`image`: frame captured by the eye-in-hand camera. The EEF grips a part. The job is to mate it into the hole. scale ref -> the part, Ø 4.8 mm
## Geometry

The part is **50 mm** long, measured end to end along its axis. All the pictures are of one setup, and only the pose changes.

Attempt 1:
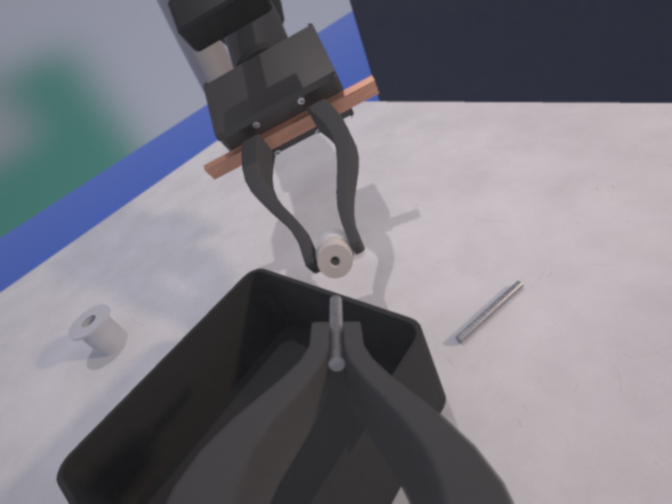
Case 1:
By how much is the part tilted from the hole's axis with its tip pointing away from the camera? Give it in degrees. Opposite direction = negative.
0

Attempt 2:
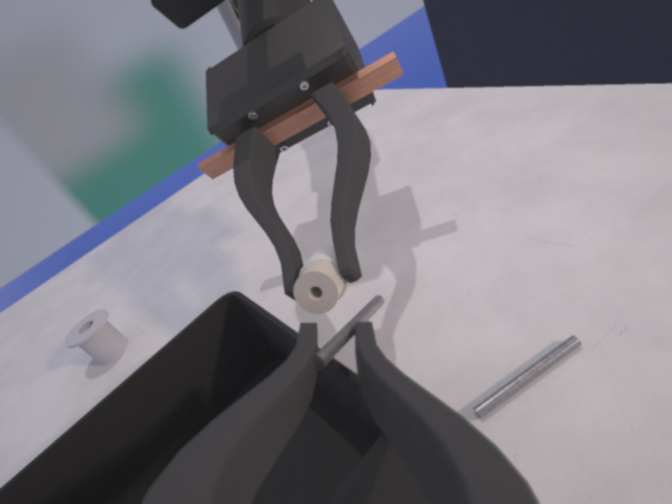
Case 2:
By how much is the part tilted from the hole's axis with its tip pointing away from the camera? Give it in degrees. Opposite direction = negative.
-8

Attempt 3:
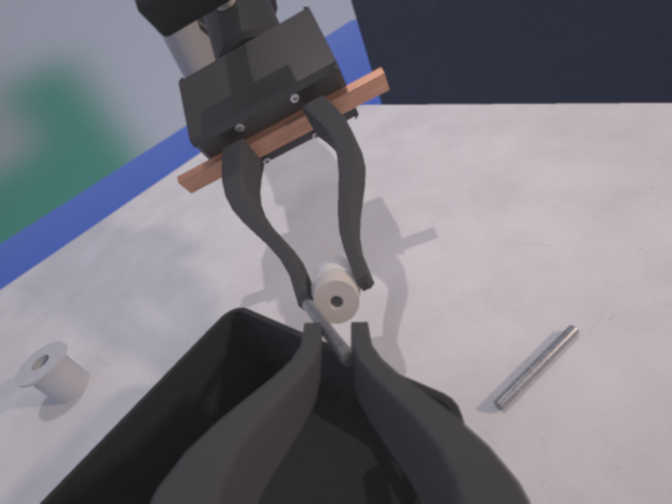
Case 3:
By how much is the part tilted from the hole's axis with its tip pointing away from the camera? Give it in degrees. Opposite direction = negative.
3

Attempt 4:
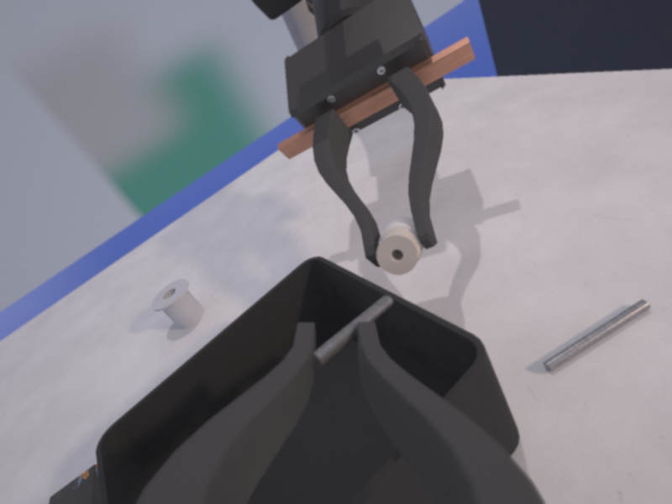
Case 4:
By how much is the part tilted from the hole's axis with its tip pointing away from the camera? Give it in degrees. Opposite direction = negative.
-7
